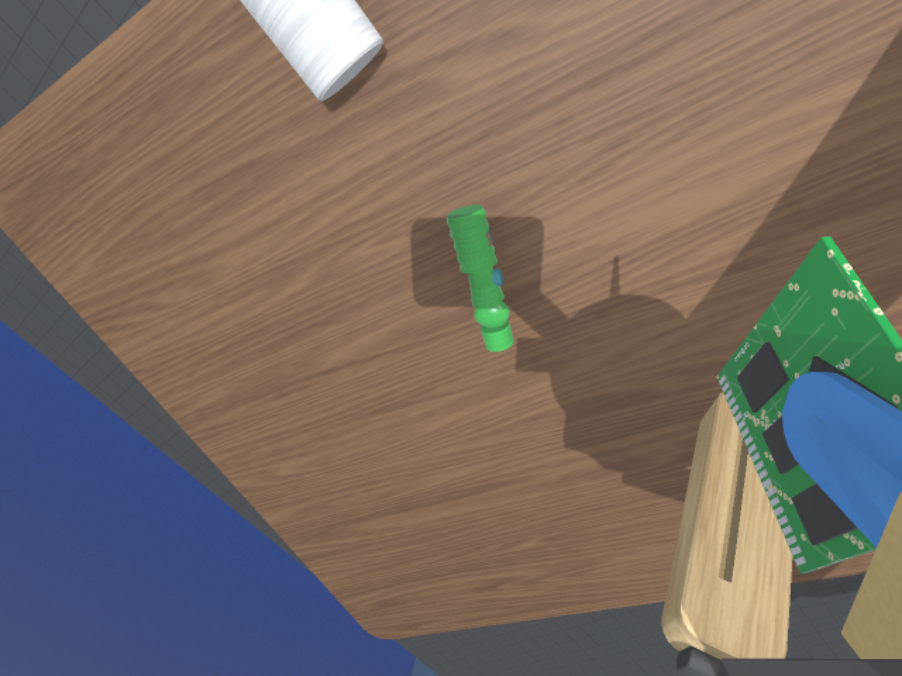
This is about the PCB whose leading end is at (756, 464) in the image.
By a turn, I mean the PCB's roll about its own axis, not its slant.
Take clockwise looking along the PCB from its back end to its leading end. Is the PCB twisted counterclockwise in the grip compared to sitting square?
Yes
